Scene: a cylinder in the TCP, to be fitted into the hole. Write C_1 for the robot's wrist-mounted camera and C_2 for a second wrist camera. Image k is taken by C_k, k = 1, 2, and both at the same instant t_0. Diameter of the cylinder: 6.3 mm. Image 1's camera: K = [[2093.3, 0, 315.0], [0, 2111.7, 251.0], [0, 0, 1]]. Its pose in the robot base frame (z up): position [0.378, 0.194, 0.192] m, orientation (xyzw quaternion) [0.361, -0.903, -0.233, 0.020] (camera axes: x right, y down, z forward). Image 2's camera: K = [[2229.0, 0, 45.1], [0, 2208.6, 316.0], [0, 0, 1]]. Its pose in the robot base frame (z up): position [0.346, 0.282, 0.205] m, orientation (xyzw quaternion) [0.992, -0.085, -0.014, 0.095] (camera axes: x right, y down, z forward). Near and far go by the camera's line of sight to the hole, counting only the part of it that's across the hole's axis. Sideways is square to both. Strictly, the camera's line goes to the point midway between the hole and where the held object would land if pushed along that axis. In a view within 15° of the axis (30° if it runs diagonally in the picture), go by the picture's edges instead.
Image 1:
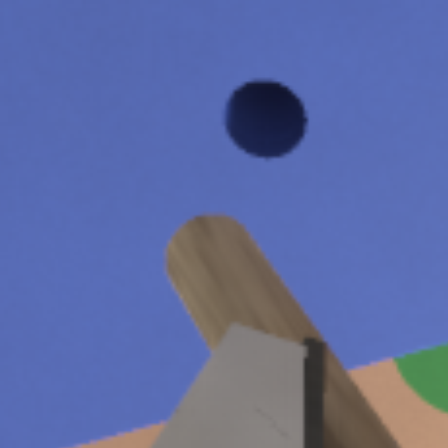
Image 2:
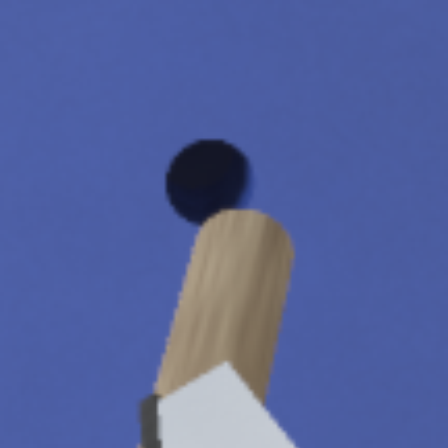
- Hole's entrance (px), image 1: (265, 119)
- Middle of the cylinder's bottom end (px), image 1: (209, 257)
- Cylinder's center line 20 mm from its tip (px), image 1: (285, 375)
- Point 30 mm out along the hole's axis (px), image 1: (197, 289)
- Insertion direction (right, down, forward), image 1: [0.13, -0.43, 0.89]
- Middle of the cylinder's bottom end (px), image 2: (244, 251)
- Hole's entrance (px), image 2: (210, 182)
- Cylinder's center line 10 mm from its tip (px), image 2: (224, 335)
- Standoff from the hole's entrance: 27 mm
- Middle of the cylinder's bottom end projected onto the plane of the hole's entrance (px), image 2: (216, 193)
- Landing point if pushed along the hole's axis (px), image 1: (269, 108)
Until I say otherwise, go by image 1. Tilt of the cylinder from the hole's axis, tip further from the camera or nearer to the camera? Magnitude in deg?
13° further
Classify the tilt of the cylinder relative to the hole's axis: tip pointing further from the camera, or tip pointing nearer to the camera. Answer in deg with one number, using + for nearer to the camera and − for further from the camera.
-13
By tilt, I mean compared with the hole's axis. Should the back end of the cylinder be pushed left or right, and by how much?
Left, 20°
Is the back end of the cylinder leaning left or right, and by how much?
Right, 20°
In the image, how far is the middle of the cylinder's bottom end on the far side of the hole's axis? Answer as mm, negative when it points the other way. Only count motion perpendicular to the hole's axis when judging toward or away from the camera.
-1
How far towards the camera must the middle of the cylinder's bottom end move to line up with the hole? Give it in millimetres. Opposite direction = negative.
-1
